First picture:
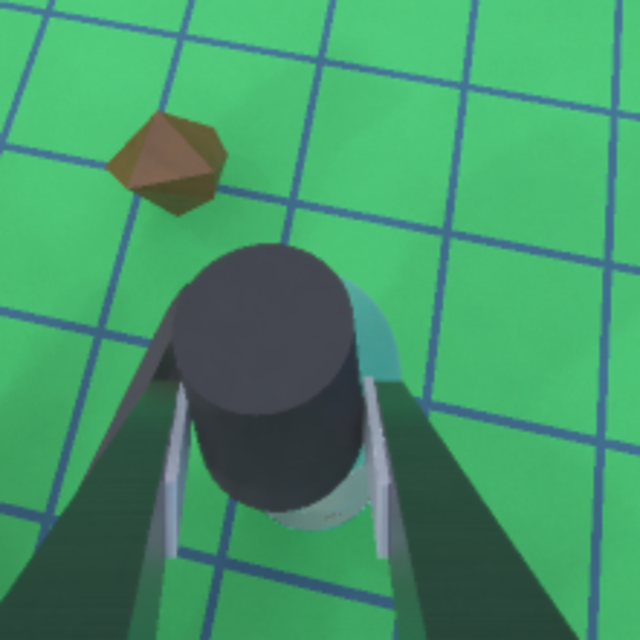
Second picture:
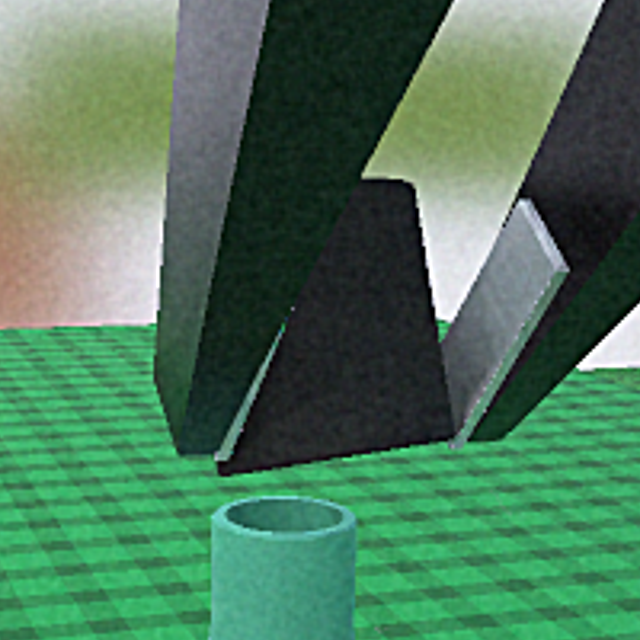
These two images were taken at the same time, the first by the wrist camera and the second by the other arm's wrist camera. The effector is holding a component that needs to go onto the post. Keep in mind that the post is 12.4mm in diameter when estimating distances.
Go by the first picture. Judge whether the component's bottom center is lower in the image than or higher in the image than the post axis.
Lower
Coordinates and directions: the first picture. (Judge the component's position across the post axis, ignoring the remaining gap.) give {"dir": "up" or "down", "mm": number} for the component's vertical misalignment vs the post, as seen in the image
{"dir": "down", "mm": 13}
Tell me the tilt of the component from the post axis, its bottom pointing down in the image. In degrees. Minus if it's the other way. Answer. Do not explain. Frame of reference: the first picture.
+18
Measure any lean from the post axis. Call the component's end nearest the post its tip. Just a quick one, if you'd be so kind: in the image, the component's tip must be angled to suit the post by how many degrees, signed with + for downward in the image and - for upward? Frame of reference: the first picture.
-18°
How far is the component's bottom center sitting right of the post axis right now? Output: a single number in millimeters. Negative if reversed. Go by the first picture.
-2
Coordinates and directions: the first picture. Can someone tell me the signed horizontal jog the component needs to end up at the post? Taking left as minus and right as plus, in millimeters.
+2 mm
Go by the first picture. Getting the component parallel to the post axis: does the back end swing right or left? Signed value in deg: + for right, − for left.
+4
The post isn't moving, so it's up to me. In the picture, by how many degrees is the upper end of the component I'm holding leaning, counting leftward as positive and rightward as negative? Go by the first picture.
4°
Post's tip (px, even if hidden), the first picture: (298, 314)
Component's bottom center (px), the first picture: (281, 424)
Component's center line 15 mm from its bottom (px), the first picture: (267, 346)
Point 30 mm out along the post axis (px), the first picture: (290, 235)
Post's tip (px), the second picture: (284, 515)
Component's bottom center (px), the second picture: (337, 458)
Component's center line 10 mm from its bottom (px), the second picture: (315, 327)
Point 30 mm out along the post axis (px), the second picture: (292, 154)
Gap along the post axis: 8 mm
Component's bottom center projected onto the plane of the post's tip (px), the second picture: (333, 563)
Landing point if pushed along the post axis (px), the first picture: (284, 438)
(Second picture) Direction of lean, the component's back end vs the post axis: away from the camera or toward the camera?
Away
